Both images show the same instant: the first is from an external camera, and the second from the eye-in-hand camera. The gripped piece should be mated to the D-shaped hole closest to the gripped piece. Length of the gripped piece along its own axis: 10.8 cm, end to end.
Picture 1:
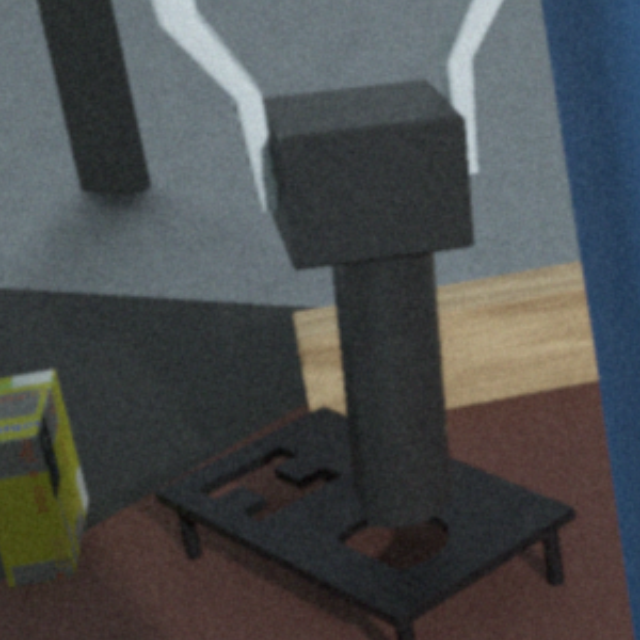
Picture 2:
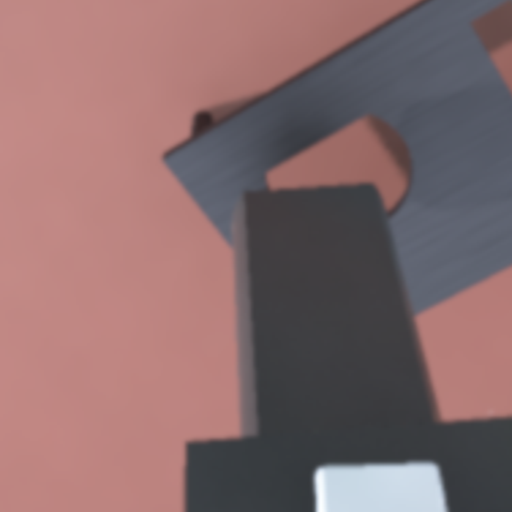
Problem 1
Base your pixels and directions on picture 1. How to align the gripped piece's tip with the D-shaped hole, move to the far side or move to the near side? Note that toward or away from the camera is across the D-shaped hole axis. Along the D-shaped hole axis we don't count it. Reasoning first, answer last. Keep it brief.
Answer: Picture 1: tip at (394, 500), D-shaped hole at (392, 540)
Picture 2: tip at (309, 223), D-shaped hole at (339, 175)
Let g be the gap along the axis, d the offset away from picture 1's camera, and s the offset to the right in picture 1
s ≈ 2.4 mm
In picture 1 it looks 10.5 mm out along the axis: 0.86 g + 0.51 d = 10.5
In picture 2 it looks -7.5 mm across the axis (right is positive): 0.98 d - 0.21 s = -7.5
Solving: g = 16.4 mm, d = -7.1 mm
Answer: far side
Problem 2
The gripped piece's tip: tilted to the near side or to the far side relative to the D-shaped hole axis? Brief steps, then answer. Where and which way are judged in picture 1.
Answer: Tip at (394, 500)
50 mm back along its center line: (378, 326)
If it were straight, that would be at (365, 331)
The difference has a component of 3.8 px to the far side
At about 1.55 px/mm, that's 3.8 / 1.55 = 2.5 mm
Its rear end leans asin(2.5 / 50) = 3° that way, so its tip points to the near side
Answer: near side
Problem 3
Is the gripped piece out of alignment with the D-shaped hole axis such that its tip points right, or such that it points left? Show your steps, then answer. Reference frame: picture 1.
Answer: Tip at (394, 500)
50 mm back along its center line: (378, 326)
If it were straight, that would be at (365, 331)
The difference has a component of 13.2 px right
At about 3.89 px/mm, that's 13.2 / 3.89 = 3.4 mm
Its rear end leans asin(3.4 / 50) = 4° that way, so its tip points left
Answer: left
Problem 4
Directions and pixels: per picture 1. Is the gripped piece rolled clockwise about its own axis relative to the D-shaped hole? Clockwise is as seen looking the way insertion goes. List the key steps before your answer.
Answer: Across its tip, its midline runs from (348, 507) to (439, 492)
Matched to the D-shaped hole, that would run from (358, 516) to (428, 484)
So it's rolled about 30° clockwise
Answer: yes
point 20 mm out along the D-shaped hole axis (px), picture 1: (381, 477)
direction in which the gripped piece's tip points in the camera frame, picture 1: [0.07, 0.94, 0.35]
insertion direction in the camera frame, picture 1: [0.13, 0.91, 0.40]
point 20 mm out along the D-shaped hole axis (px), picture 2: (346, 224)
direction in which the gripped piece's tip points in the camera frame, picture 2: [-0.07, -0.49, 0.87]
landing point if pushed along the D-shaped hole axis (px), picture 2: (306, 183)
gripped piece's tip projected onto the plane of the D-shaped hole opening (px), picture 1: (402, 552)
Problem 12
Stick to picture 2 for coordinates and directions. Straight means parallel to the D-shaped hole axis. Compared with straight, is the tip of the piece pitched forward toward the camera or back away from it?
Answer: The tip is pitched forward toward the camera.
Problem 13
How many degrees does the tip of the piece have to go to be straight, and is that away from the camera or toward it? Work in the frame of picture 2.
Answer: 4°, away from the camera
